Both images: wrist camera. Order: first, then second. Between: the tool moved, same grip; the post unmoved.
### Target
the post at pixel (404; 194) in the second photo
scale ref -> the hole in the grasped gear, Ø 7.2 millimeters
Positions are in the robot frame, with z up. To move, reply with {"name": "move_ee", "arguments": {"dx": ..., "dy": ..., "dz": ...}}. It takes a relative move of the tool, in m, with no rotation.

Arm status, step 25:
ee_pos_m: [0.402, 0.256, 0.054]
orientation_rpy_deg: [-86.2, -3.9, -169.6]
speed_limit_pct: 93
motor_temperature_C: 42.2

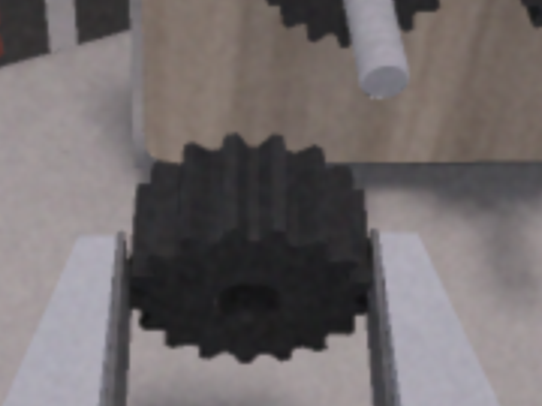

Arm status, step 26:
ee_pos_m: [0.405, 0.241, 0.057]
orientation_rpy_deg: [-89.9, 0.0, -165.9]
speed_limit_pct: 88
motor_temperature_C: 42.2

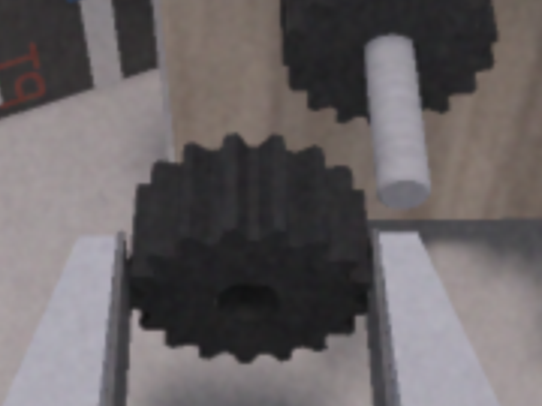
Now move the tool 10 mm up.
{"name": "move_ee", "arguments": {"dx": 0.000, "dy": 0.000, "dz": 0.010}}
